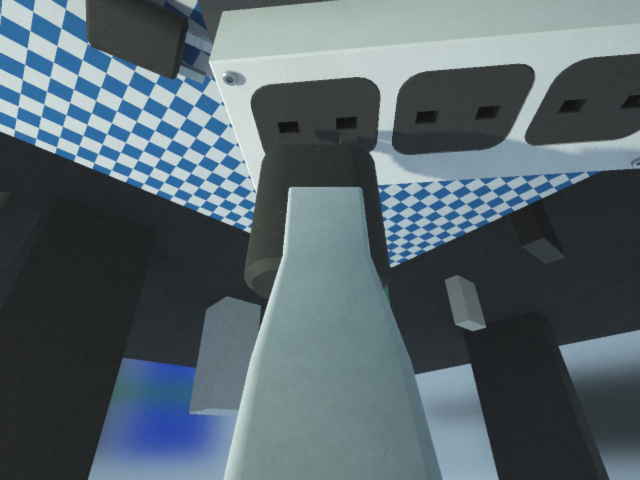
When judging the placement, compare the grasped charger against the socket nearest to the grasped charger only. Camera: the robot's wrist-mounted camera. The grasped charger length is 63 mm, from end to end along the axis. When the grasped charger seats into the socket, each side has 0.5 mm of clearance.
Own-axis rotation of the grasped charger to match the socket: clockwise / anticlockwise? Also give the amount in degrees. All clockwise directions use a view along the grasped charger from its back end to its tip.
5 degrees anticlockwise
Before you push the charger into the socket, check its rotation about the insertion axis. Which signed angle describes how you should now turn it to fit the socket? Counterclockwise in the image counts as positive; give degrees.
+5°
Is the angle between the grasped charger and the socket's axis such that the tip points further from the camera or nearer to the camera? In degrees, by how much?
5 degrees further
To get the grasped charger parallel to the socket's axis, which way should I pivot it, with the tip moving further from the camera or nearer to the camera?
nearer
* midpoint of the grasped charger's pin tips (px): x=318, y=137
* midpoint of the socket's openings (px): x=317, y=125
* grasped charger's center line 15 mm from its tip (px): x=318, y=164
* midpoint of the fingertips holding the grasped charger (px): x=324, y=231
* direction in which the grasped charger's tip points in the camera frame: [0.00, -0.79, 0.61]
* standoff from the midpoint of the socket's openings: 6.4 mm
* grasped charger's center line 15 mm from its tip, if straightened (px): x=318, y=167
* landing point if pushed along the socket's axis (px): x=318, y=125
